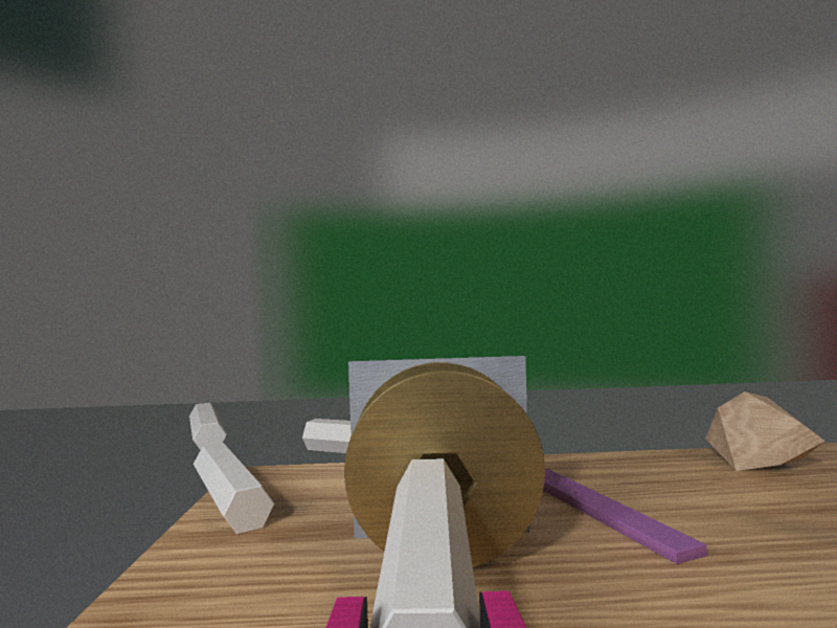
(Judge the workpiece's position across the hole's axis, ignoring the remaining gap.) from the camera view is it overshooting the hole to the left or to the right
to the left
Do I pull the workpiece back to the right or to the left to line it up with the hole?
right
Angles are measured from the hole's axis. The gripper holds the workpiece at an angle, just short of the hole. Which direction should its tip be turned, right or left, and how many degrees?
Left, 2 degrees
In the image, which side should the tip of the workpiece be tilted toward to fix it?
Left
